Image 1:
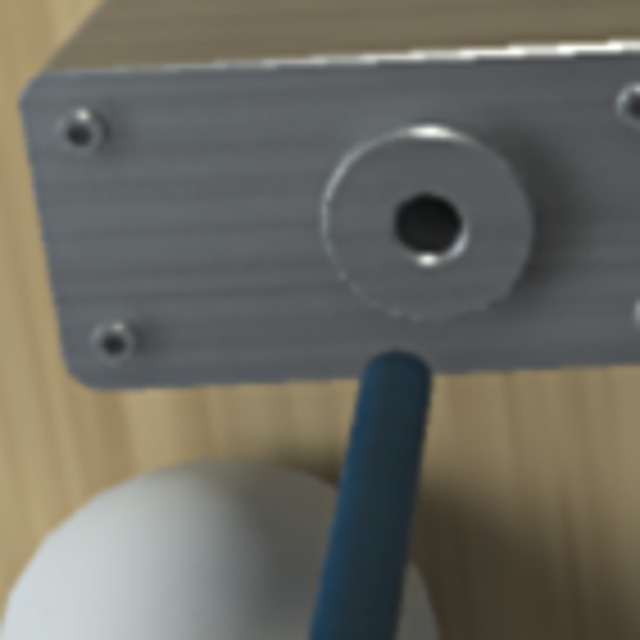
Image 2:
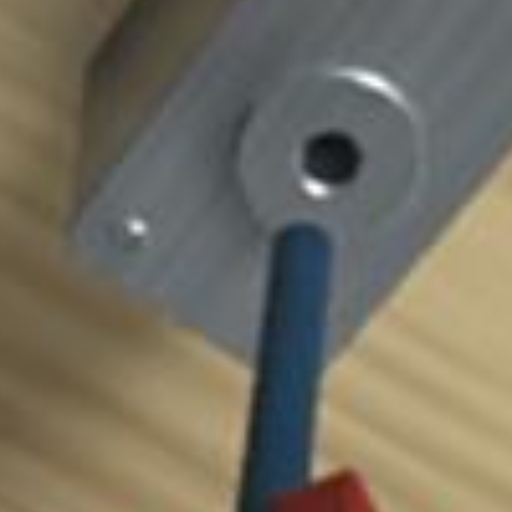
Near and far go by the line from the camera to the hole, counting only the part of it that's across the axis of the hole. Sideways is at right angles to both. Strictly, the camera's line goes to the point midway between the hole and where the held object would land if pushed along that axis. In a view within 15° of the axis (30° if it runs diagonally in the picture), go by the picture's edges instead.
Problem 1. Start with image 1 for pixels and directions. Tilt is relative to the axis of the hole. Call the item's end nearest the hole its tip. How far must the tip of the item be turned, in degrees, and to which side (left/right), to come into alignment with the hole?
6 degrees, right
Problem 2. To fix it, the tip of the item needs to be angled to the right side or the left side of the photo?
It needs to be angled to the right side.
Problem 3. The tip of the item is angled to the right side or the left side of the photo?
It is angled to the left side.
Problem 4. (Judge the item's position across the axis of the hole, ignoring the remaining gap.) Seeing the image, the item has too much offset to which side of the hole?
The right
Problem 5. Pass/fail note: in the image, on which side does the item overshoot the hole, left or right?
Right
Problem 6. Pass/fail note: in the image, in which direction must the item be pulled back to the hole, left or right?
Left
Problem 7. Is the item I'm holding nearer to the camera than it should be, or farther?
It's farther than it should be.
